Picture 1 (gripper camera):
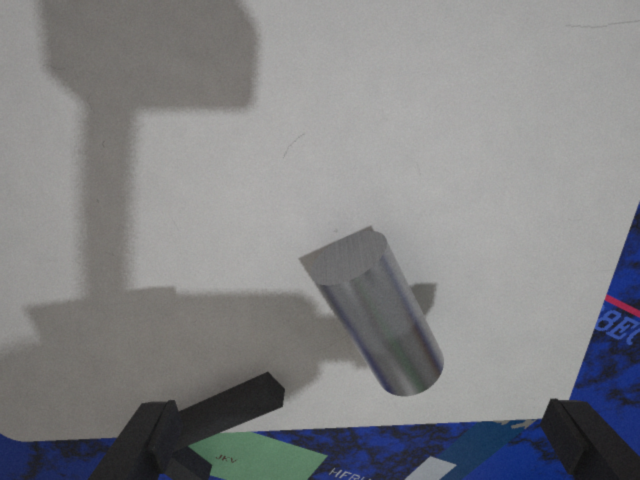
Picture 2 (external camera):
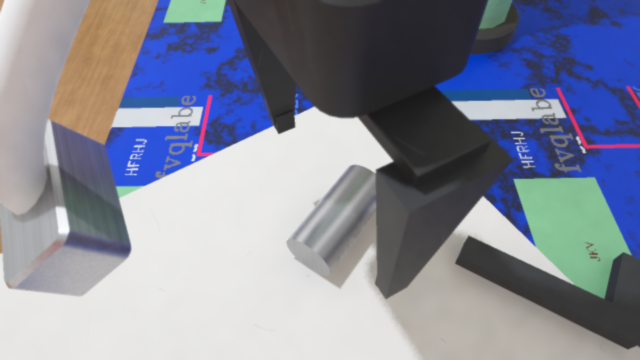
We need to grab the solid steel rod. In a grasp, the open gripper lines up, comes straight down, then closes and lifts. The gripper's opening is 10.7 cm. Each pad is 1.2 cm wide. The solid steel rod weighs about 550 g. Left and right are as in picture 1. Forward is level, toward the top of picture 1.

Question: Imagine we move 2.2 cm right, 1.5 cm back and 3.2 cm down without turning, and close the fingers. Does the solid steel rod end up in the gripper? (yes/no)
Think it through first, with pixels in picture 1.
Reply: Open fingertips: (272, 365) and (544, 363)
Their height above the table: 4.6 cm
Way in: clear.
Between the pads: nothing. They close 1.0 cm short of it.
Answer: no

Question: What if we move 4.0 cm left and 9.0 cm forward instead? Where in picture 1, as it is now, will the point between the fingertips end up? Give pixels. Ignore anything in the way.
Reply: (158, 72)

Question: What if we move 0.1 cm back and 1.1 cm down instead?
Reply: (356, 381)

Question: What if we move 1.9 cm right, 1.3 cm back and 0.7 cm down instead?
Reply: (413, 417)

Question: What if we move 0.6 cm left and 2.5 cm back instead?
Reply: (335, 459)
